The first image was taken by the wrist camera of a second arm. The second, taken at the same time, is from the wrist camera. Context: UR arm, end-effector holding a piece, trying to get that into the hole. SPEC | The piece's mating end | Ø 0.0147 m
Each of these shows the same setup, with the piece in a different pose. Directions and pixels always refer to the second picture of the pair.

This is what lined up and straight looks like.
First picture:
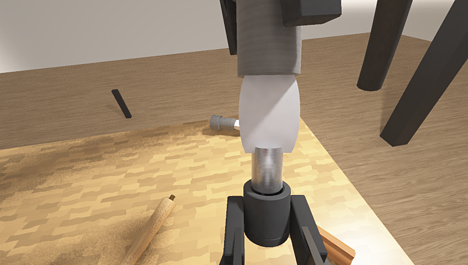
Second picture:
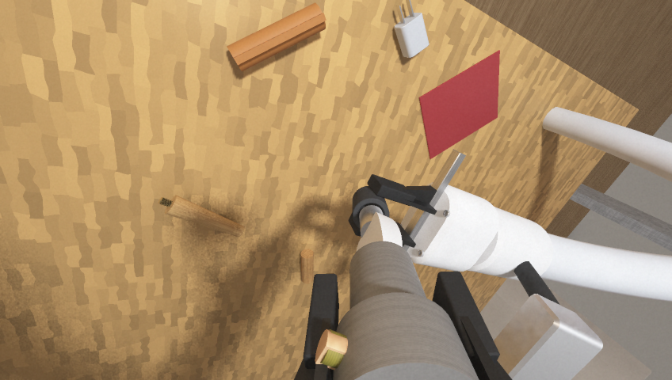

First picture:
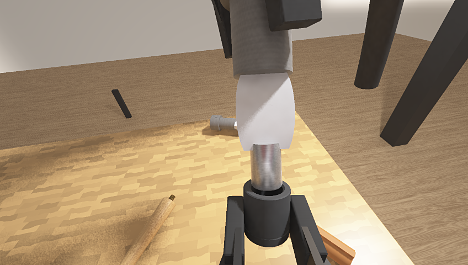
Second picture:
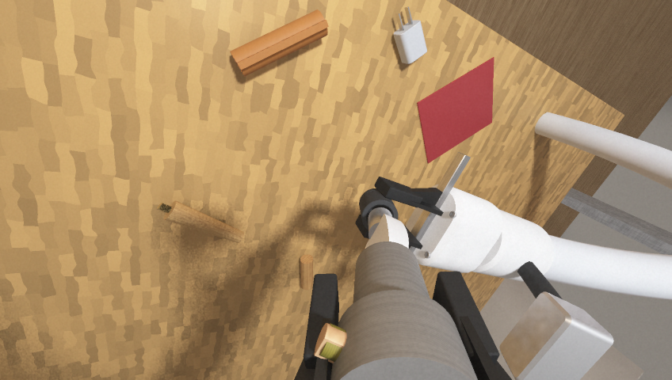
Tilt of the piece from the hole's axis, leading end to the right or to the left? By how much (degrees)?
4.8 degrees right
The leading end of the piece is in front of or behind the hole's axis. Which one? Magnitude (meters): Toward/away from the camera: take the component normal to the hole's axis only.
0.0000 m
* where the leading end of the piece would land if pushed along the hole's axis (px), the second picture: [379, 217]
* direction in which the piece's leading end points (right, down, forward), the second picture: [0.08, -0.30, 0.95]

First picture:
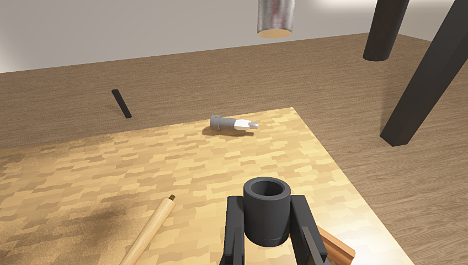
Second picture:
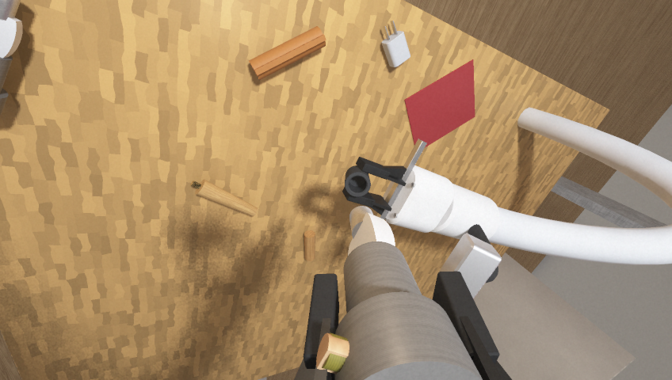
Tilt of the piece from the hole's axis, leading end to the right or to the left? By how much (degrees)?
3.8 degrees left
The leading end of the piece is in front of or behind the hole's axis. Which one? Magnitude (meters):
0.0029 m in front
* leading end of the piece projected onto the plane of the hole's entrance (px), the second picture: [357, 181]
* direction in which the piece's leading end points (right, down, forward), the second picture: [-0.05, -0.32, 0.95]

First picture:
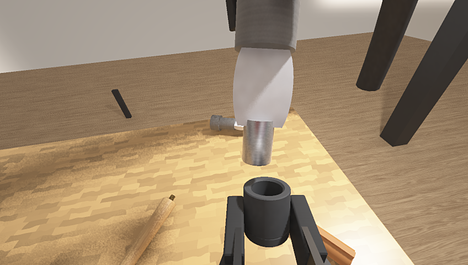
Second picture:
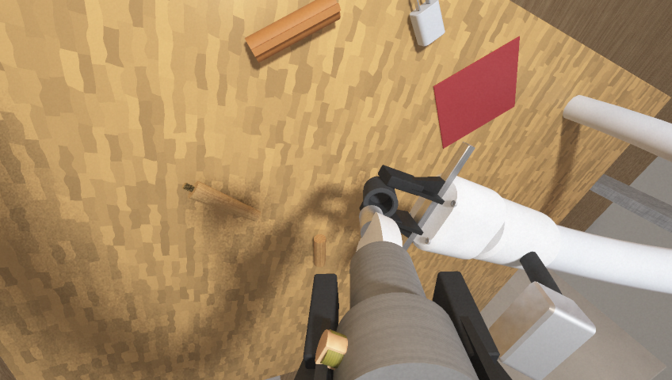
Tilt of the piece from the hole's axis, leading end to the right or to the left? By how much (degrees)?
3.3 degrees left
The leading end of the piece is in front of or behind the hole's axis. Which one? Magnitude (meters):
0.0014 m behind
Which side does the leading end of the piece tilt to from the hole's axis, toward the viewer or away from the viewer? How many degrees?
2.5 degrees away
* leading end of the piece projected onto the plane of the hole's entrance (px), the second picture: [370, 207]
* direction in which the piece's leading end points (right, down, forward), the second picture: [0.02, -0.32, 0.95]

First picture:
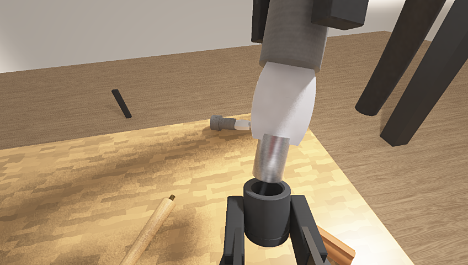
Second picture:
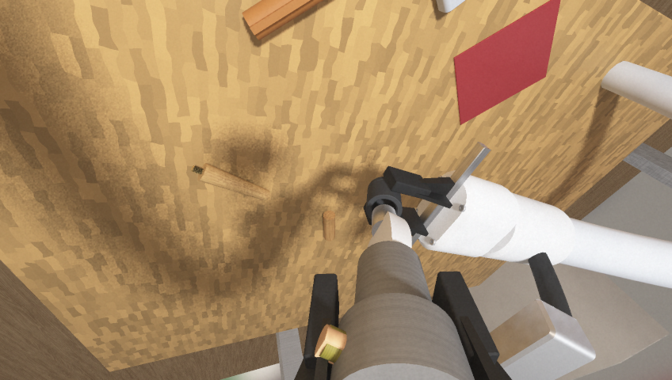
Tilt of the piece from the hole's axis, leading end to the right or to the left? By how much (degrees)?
2.0 degrees left
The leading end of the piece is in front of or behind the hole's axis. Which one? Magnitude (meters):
0.0000 m
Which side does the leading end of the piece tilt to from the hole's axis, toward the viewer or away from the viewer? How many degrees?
10.9 degrees away
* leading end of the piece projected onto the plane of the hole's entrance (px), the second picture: [383, 210]
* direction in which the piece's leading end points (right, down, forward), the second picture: [0.10, -0.33, 0.94]
